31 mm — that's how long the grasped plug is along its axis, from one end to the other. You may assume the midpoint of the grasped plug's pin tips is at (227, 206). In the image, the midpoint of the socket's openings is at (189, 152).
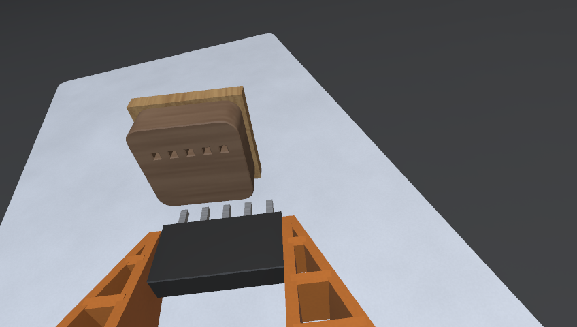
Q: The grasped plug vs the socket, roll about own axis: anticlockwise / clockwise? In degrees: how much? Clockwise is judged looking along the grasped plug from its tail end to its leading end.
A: 1 degree clockwise
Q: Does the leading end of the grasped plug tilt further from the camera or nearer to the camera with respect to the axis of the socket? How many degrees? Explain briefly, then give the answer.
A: If it were straight, the grasped plug would be seen about 50° from end-on
It's seen about 47° from end-on
Its tail end leans 50 - 47 = 3° nearer to the camera, so its leading end points further from the camera
So: 3 degrees further
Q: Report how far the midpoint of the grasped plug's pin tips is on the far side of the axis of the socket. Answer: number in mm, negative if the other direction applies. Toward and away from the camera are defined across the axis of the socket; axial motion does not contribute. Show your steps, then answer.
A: Leading end at (227, 206), socket at (189, 152)
Gap along the axis ≈ 36.4 mm
Pushed straight in, it lands at (235, 145)
Its miss has a component of 16.4 px nearer to the camera
Scale that way ≈ 1.64 px/mm
Offset = 16.4 / 1.64 = 10.0 mm
So: -10.0
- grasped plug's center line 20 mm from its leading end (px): (222, 251)
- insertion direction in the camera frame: [-0.04, -0.67, 0.74]
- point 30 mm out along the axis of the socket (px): (175, 201)
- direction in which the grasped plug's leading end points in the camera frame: [-0.07, -0.63, 0.78]
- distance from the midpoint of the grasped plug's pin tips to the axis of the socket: 22.0 mm
